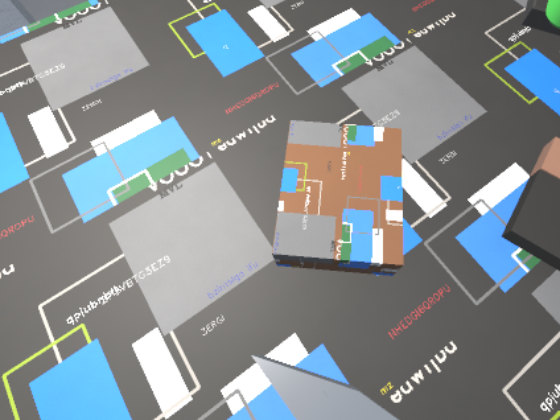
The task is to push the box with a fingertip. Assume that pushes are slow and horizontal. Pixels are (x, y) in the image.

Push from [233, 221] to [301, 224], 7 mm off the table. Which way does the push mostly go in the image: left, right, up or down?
right

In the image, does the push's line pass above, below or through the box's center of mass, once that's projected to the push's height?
Below it

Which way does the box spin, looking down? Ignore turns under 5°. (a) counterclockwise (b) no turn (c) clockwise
a
